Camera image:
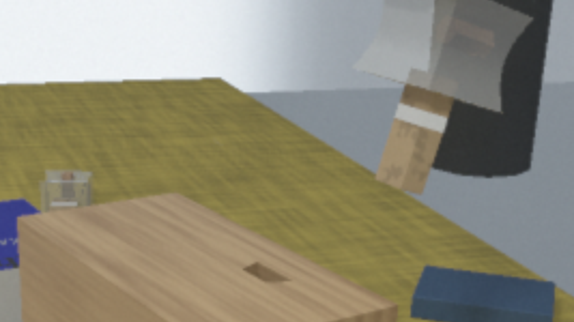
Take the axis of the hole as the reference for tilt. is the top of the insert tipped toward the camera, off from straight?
no
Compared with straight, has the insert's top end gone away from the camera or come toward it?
Away
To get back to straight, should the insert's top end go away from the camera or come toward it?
Toward
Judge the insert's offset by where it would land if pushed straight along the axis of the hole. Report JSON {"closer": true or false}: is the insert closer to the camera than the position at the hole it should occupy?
{"closer": false}
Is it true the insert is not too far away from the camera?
No
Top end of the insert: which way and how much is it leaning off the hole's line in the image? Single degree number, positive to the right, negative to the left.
14°
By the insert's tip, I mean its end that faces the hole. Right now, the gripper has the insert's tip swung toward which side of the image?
Left
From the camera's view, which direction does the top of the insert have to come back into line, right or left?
Left
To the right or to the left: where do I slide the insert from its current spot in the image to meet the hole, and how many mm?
To the left, 23.0 mm
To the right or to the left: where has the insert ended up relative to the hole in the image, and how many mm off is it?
To the right, 23.0 mm
